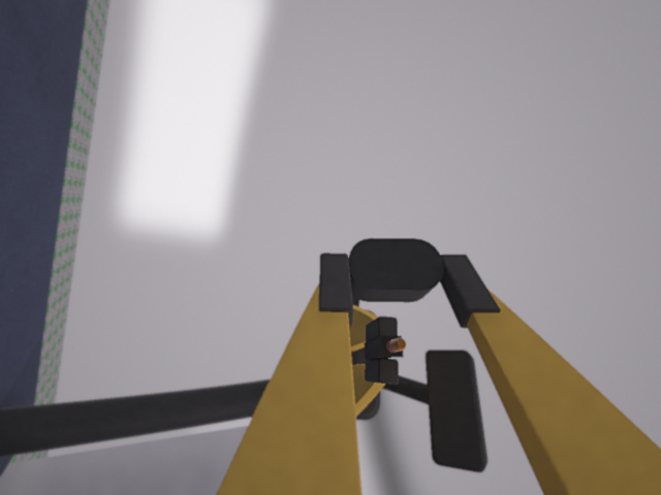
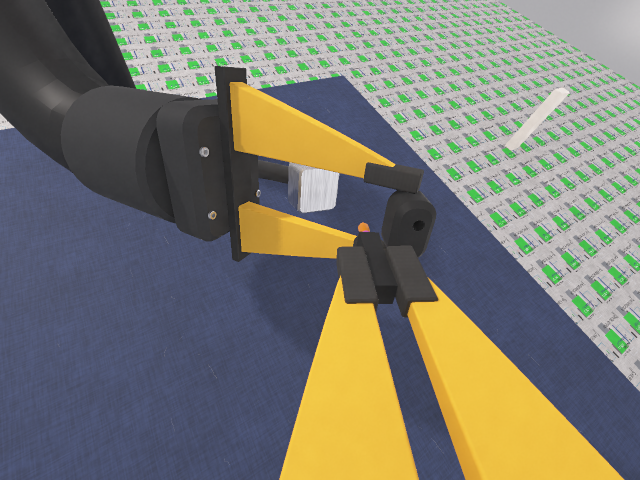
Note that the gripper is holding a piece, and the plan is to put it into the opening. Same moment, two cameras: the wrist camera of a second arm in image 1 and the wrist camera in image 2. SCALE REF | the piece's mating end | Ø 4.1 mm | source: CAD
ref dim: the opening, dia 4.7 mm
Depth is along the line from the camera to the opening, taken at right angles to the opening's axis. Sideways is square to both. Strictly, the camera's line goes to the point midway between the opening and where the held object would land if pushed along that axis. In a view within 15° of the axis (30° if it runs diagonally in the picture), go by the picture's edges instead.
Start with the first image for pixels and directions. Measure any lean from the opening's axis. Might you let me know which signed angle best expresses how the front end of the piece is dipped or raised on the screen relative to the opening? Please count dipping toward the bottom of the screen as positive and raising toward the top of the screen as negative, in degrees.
+2.8°
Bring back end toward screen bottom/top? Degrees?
Toward screen bottom, 2.8°
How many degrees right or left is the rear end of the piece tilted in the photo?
5.6° left.
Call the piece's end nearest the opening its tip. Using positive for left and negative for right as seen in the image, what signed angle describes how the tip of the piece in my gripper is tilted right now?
-5.6°
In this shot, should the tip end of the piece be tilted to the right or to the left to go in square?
It should be tilted to the left.
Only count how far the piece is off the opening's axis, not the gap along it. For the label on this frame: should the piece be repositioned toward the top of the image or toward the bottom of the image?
Top
